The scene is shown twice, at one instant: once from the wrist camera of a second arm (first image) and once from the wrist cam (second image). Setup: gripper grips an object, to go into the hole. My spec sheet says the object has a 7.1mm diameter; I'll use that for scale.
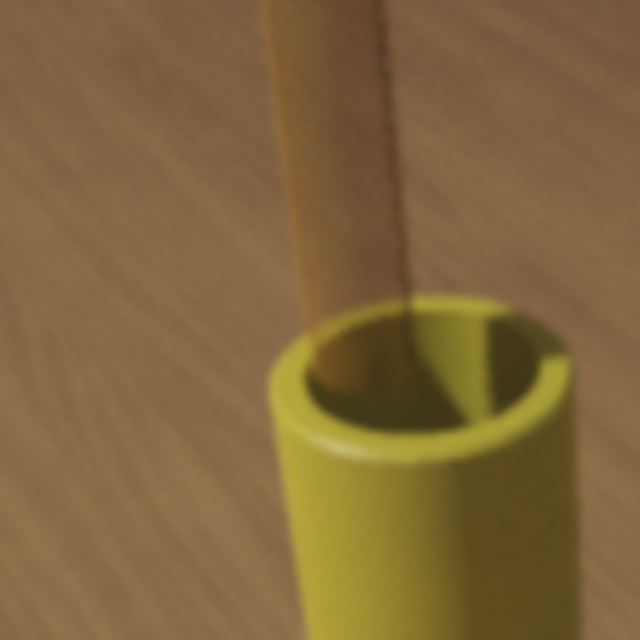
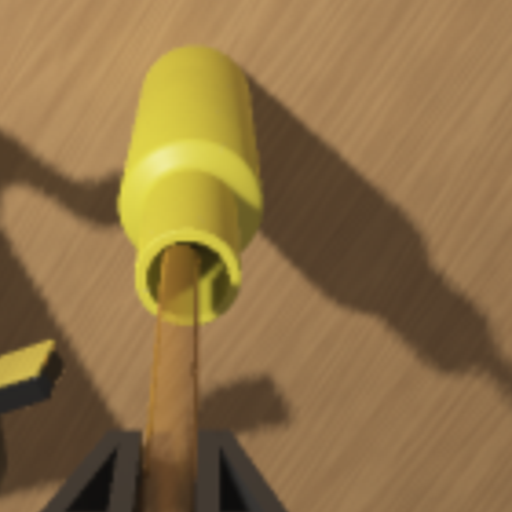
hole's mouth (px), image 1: [423, 369]
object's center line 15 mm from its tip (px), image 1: [341, 151]
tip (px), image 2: [181, 261]
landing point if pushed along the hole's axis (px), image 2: [181, 261]
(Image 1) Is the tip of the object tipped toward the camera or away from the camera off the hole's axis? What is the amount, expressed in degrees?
0°
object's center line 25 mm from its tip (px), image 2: [177, 329]
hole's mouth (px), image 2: [187, 279]
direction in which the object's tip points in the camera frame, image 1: [0.01, 0.80, 0.61]
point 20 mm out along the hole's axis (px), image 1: [395, 78]
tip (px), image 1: [365, 364]
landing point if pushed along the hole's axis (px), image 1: [365, 366]
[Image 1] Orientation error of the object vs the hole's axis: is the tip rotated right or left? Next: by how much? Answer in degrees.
0°
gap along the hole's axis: 0 mm
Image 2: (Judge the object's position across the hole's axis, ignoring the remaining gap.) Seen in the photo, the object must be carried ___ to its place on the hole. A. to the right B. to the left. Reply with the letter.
A
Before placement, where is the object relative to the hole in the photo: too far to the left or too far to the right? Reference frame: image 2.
It's too far to the left.
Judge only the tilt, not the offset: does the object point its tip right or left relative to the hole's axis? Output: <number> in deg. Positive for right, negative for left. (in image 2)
0
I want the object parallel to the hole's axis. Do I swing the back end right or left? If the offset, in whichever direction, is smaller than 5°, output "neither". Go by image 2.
neither
